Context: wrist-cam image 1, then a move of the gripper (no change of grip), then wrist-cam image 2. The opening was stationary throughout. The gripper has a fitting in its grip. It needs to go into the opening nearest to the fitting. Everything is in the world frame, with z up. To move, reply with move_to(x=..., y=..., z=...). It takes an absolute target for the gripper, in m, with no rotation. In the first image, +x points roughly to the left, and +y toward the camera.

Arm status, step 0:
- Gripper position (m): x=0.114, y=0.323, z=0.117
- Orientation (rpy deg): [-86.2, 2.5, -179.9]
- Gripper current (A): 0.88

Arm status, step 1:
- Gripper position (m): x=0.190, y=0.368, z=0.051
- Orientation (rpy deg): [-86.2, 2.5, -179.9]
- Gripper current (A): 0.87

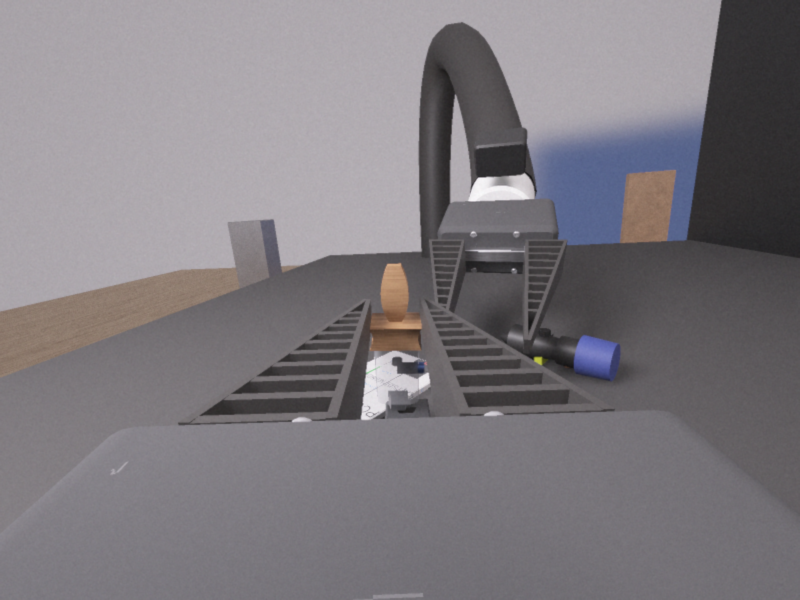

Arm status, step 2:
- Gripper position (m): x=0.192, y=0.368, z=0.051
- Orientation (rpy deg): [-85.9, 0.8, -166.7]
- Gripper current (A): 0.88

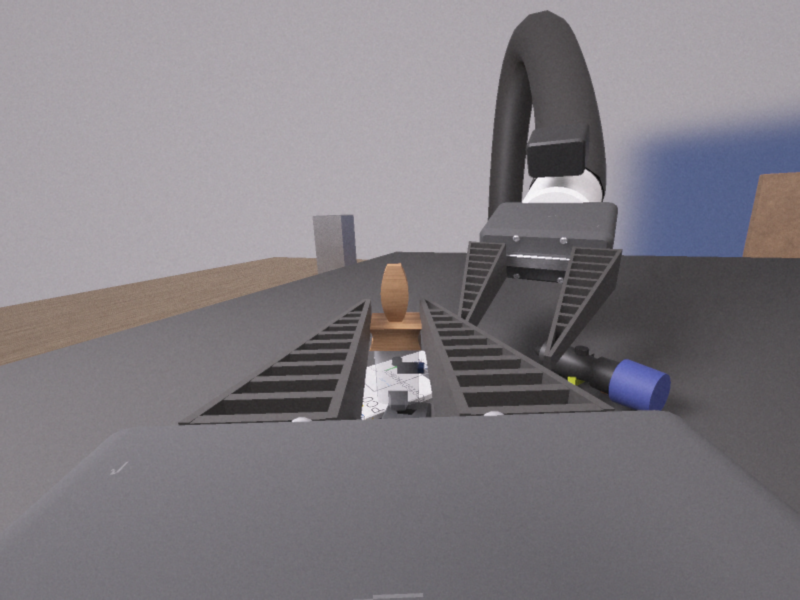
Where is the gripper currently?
x=0.192, y=0.368, z=0.051
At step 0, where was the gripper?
x=0.114, y=0.323, z=0.117
